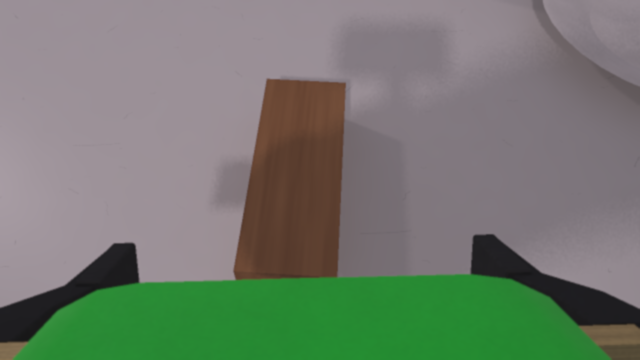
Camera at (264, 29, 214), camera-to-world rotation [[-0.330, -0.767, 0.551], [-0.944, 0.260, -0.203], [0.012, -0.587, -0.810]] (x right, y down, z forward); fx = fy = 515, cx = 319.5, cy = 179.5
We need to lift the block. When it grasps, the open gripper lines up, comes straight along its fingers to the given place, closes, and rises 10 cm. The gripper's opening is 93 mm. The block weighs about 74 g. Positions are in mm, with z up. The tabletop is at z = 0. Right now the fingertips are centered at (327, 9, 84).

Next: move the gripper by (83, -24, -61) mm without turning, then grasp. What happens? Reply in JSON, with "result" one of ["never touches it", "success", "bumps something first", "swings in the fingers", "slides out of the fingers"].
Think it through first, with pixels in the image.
Open fingertips: (201, 158) and (398, 154)
Their height above the table: 23 mm
Way in: clear.
The fingers overlap it by 13 mm from their tips.
Width at the pads: 42 mm
Once gripped, the pads press on it about 5° from head-on.
Weight: about 74 g
Center of mass: (297, 181)
The pads can hold that.
Answer: {"result": "success"}

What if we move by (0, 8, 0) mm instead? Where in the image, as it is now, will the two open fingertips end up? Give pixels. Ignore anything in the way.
(109, 277) and (445, 268)

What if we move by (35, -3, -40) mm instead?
(162, 232) and (406, 227)

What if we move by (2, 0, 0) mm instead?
(137, 260) and (467, 252)

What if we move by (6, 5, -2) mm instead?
(120, 258) and (444, 250)

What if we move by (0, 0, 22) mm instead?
(114, 227) and (492, 219)

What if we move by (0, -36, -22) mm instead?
(267, 265) and (548, 258)

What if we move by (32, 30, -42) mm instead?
(75, 268) and (329, 262)
